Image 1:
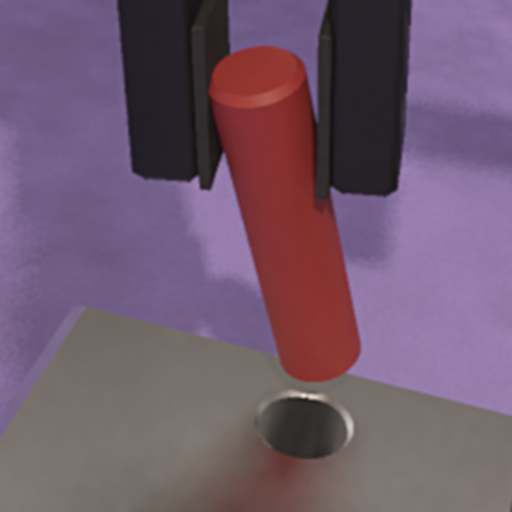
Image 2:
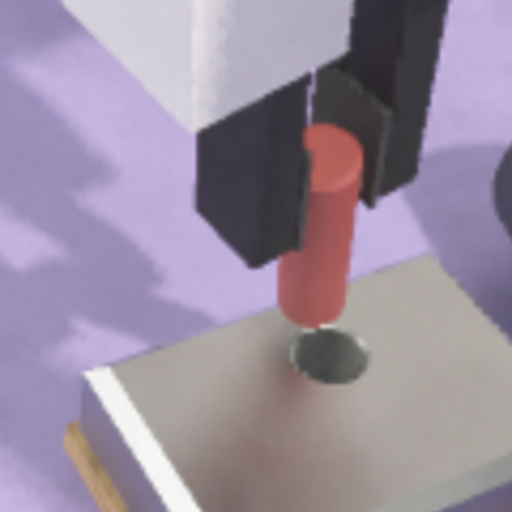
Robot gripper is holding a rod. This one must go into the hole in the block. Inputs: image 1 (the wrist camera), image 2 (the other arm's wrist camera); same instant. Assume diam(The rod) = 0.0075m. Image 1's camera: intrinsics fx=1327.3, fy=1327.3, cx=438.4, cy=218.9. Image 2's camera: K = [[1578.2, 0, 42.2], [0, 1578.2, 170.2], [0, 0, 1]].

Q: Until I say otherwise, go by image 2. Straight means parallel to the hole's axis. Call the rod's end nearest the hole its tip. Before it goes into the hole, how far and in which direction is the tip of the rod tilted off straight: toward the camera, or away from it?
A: 18° away from the camera
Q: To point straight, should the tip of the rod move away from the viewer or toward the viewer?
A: toward
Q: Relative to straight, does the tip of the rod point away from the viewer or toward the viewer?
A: away
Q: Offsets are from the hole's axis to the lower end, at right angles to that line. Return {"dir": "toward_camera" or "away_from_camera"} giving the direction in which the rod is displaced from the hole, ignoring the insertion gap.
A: {"dir": "away_from_camera"}
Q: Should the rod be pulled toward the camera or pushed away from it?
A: pulled
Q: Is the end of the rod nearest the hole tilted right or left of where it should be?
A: right
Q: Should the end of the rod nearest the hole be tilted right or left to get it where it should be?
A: left
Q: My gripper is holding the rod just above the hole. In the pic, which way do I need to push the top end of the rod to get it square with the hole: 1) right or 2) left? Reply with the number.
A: 1
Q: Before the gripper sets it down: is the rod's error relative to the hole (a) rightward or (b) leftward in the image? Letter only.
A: b
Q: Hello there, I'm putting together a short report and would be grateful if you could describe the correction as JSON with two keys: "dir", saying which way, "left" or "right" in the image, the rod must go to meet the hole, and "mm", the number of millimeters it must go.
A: {"dir": "right", "mm": 3.3}
